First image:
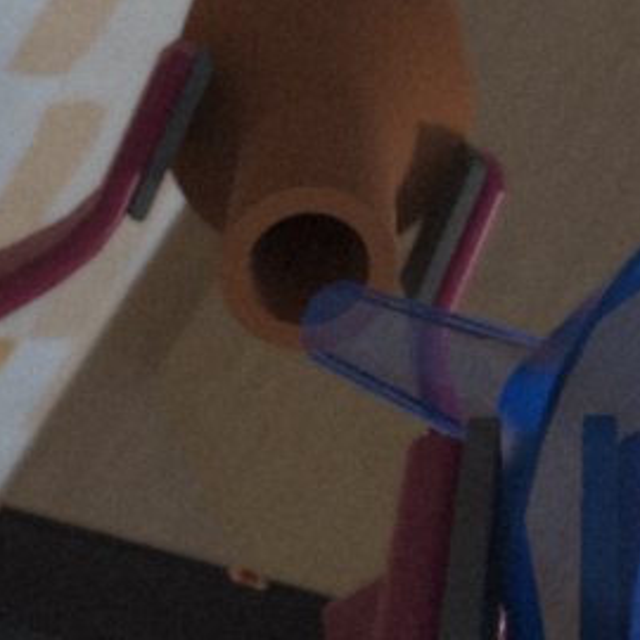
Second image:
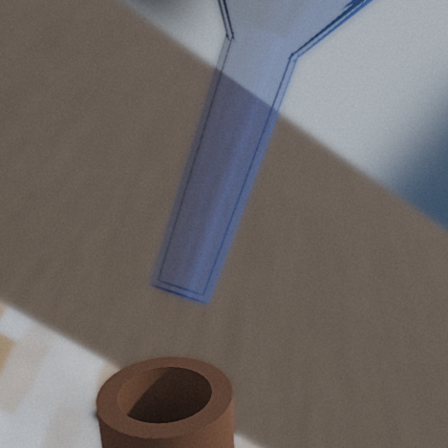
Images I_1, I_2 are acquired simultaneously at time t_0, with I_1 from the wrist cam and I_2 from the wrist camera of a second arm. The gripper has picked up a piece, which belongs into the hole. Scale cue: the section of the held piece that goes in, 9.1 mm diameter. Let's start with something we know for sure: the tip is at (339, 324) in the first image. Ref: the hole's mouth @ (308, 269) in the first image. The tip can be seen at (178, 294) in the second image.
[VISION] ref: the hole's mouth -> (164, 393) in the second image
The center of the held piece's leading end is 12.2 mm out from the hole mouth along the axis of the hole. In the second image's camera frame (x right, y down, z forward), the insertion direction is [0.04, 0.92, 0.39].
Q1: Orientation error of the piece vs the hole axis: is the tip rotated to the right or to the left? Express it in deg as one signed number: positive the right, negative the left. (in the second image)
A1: -23.0
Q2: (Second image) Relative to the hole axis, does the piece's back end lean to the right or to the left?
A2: Right
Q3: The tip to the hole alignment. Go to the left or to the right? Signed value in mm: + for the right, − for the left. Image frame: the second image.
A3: -3
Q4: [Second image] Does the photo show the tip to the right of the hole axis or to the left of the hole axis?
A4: Right
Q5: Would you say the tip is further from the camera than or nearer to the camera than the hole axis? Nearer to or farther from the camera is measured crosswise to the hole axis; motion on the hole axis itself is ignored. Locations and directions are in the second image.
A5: Further
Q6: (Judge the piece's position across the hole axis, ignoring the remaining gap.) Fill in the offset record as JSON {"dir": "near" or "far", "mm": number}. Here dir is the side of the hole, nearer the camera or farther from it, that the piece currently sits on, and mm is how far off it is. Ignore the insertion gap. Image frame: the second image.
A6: {"dir": "far", "mm": 2}
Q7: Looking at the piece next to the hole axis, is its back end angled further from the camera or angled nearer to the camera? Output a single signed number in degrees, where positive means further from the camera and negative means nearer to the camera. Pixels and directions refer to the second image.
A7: 22.9
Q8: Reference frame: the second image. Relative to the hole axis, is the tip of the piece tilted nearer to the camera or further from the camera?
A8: Nearer
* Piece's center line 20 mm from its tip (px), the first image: (465, 377)
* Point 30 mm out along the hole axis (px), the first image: (295, 458)
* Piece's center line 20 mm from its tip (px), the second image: (233, 132)
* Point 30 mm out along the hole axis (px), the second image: (143, 148)
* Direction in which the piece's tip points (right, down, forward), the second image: [-0.32, 0.95, -0.03]
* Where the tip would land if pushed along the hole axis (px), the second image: (184, 382)
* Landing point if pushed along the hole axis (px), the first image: (341, 258)
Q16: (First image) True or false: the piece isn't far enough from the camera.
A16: True
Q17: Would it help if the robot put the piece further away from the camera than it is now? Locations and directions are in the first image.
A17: Yes
